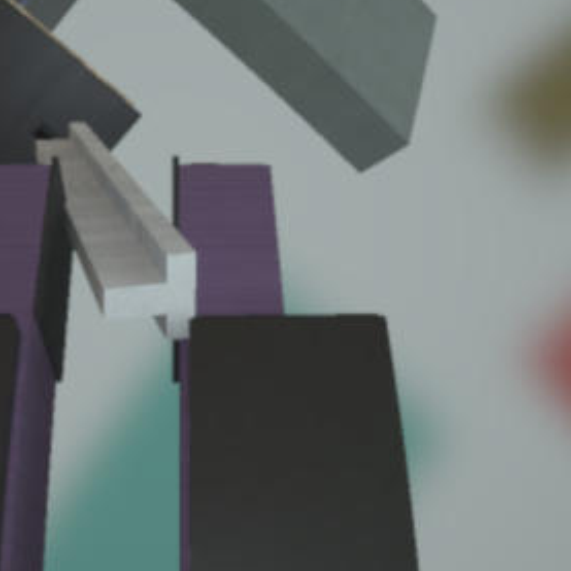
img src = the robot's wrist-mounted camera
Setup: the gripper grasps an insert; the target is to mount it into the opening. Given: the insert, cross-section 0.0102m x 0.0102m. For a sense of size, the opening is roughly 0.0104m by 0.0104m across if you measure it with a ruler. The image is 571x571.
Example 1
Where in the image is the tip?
[60, 147]
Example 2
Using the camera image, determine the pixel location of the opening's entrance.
[52, 142]
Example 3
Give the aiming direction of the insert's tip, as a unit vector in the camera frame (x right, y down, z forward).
[-0.26, -0.31, 0.91]
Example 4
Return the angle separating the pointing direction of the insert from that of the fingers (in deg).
39°
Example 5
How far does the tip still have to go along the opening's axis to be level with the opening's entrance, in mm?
Hard to tell from nearly end-on: roughly 32 to 53 mm. A side view would help.
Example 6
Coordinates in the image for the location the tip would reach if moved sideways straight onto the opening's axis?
[46, 165]
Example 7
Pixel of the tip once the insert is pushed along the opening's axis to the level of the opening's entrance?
[63, 128]
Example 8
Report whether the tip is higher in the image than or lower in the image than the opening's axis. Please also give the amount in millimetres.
higher, 4 mm
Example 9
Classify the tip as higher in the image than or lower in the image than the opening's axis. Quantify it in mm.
higher, 4 mm
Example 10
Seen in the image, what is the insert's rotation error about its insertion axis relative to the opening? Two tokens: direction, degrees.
anticlockwise 42
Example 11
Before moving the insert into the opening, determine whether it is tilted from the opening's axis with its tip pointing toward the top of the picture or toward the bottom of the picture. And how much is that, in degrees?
up, 5°
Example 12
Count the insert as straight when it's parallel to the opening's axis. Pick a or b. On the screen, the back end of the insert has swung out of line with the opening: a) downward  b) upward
a
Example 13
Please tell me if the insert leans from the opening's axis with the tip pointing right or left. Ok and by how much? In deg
left, 8°
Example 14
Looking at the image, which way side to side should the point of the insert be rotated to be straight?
Right
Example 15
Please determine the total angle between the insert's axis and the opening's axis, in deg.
10°
